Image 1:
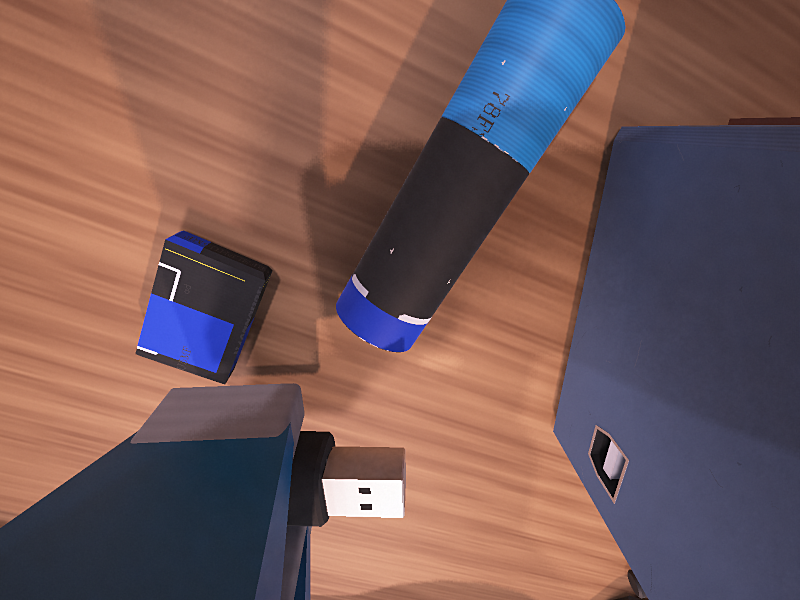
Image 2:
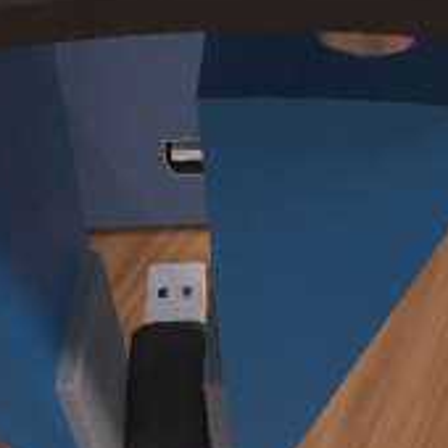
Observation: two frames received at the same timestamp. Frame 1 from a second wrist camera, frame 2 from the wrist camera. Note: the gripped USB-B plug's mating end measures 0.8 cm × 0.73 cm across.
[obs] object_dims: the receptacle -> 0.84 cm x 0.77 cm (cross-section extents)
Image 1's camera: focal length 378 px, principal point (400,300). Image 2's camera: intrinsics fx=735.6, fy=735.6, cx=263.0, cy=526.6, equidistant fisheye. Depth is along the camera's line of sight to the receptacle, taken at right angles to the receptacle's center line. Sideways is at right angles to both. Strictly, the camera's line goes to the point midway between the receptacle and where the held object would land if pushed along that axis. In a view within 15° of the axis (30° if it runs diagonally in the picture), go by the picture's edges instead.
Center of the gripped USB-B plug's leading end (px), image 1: (404,478)
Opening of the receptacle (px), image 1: (605,459)
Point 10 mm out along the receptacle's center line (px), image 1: (545,462)
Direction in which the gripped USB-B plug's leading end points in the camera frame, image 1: [1.00, -0.01, -0.06]
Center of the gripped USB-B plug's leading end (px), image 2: (178,277)
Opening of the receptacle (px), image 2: (188,157)
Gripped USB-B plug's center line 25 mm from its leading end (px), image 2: (172,421)
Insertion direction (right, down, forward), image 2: [0.00, -0.91, 0.42]
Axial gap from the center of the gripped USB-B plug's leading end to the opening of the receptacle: 32.7 mm
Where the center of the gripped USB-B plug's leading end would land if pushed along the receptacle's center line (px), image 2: (192,153)
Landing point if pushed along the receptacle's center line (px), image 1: (608,468)
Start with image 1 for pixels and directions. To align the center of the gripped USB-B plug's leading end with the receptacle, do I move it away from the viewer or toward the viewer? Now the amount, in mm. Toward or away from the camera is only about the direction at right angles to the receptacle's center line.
Away, 0.2 mm
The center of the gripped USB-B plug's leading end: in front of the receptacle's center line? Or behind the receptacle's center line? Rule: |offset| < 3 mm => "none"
none
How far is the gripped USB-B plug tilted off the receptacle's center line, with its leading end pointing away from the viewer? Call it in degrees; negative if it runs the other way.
-5
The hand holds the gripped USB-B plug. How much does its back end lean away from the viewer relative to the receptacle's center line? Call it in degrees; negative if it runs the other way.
5
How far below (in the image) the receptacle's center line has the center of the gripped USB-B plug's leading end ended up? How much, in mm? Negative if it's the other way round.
1.3
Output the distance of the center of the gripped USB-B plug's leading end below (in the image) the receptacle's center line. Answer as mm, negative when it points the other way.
1.3
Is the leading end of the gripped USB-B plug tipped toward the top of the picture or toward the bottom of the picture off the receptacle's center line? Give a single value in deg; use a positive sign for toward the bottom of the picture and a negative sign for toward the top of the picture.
4
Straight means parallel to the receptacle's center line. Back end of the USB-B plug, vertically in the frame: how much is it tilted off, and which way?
4°, up
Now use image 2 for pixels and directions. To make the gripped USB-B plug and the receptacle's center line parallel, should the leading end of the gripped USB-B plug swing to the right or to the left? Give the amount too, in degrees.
Right, 2 degrees
